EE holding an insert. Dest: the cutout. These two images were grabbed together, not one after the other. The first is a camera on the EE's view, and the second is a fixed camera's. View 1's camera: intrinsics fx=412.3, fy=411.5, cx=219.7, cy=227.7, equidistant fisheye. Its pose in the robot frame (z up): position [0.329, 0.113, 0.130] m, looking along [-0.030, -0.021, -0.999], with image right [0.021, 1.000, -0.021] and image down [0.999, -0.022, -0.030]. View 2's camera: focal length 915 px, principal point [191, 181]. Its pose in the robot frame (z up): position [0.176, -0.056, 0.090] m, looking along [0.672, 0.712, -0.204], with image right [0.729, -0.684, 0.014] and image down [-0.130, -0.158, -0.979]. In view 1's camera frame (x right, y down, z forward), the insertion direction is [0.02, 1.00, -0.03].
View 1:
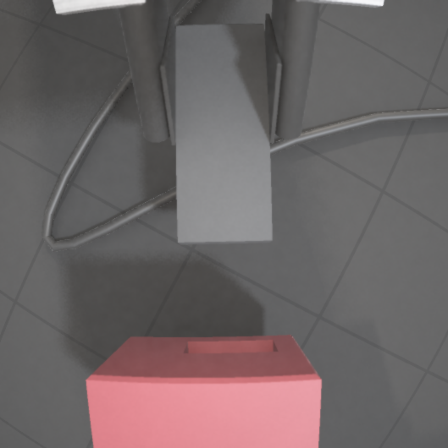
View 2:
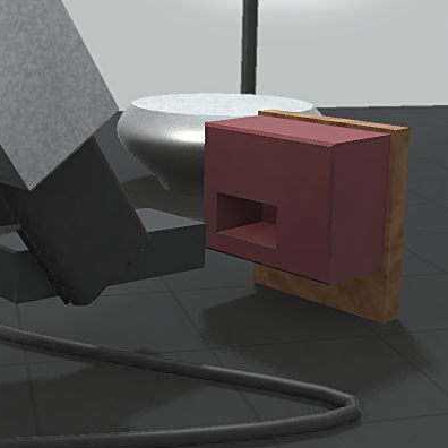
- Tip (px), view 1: [225, 242]
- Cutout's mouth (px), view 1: [230, 346]
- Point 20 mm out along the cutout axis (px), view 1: [229, 268]
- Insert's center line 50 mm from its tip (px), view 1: [220, 50]
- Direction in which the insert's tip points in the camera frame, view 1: [0.02, 1.00, 0.03]
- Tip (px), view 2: [176, 236]
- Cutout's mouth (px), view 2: [245, 219]
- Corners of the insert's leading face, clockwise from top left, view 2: [150, 210], [206, 224], [204, 264], [149, 247]
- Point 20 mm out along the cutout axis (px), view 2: [193, 231]
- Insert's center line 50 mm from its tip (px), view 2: [9, 263]
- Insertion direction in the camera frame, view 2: [0.73, -0.13, 0.67]
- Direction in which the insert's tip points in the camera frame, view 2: [0.73, -0.08, 0.68]
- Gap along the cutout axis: 26.6 mm
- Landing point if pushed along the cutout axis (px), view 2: [247, 220]
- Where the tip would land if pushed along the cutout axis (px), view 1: [227, 346]
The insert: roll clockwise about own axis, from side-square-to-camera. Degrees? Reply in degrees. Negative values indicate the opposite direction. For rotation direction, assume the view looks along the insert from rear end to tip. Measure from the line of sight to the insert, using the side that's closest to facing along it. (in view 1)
0
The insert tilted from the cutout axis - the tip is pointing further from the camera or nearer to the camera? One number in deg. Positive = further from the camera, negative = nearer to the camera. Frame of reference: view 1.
3
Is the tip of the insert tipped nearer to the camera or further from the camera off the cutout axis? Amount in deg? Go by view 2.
Further, 1°
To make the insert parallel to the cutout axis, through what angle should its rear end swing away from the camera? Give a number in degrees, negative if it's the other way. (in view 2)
1
